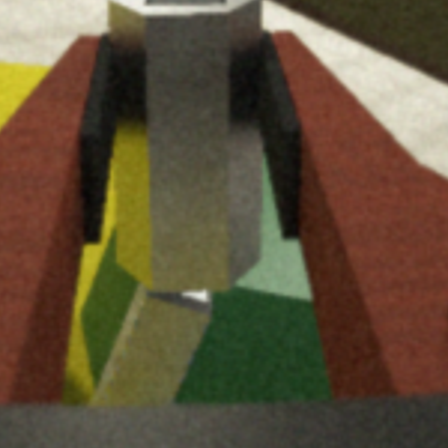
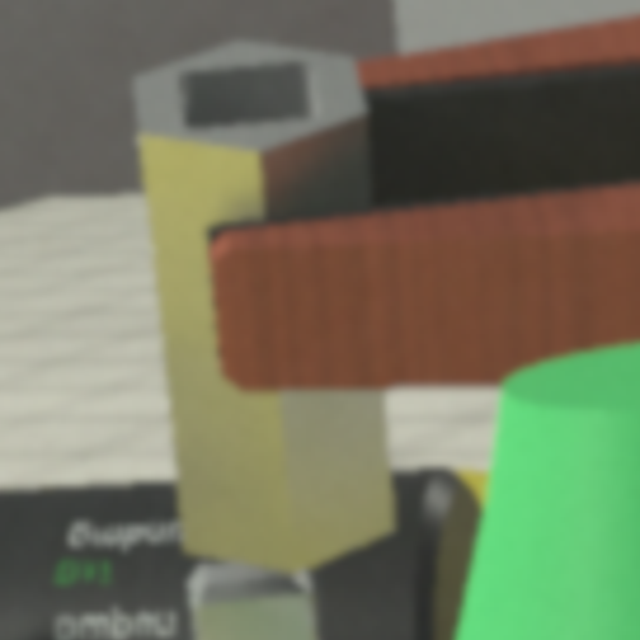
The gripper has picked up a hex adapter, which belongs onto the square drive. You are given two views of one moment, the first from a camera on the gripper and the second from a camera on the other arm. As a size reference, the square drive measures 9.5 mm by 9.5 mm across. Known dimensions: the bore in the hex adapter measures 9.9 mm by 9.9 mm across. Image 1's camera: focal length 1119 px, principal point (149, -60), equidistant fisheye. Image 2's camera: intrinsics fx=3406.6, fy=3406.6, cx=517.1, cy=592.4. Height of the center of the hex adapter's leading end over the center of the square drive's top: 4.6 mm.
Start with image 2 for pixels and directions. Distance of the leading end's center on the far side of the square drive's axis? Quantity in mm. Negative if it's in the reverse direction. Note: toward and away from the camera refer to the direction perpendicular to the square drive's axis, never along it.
-0.7

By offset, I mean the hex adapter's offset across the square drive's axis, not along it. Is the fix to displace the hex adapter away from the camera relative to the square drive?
Yes
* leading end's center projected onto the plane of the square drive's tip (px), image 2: (290, 567)
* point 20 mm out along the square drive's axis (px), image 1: (235, 154)
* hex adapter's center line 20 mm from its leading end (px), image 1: (187, 122)
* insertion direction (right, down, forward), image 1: [-0.33, 0.93, 0.19]
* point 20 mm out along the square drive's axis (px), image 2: (221, 322)
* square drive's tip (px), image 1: (182, 281)
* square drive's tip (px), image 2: (247, 570)
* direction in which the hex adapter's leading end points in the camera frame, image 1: [0.02, 0.98, 0.19]
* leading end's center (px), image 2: (284, 511)
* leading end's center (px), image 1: (189, 263)

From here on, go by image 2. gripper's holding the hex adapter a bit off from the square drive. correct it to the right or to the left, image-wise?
to the left

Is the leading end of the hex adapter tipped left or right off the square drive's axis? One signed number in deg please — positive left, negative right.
1
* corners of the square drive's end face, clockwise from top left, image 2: (197, 565), (293, 554), (299, 575), (200, 586)

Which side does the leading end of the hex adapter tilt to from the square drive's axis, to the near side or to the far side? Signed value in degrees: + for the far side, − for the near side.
21
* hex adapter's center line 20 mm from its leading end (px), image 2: (265, 290)
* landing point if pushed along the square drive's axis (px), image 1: (177, 291)
